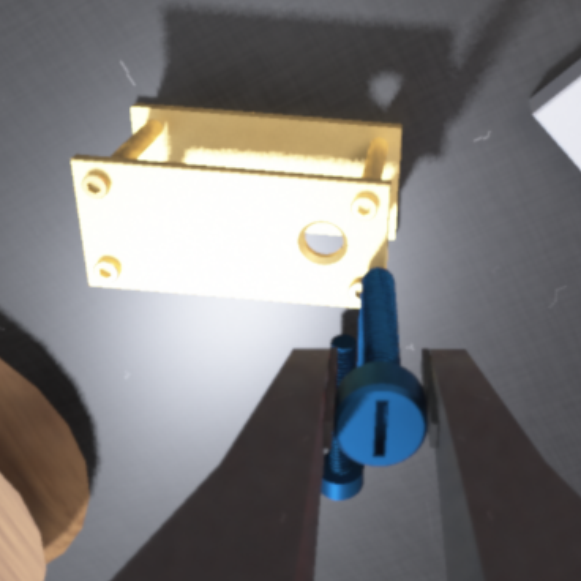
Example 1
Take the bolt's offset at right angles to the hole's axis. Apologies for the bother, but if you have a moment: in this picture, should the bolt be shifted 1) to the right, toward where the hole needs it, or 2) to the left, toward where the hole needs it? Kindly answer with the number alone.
2
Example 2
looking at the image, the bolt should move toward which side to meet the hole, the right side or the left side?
the left side
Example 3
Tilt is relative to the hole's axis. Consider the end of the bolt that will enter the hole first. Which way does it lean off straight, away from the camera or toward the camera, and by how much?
Away from the camera, 10°
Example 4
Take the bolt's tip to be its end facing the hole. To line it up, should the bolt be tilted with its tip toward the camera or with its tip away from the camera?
Tilt it 10° with its tip toward the camera.
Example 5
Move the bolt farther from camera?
No
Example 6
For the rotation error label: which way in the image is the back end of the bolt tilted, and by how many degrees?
Right, 4°
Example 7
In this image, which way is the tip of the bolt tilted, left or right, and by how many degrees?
Left, 4 degrees
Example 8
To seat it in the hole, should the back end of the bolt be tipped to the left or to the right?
left
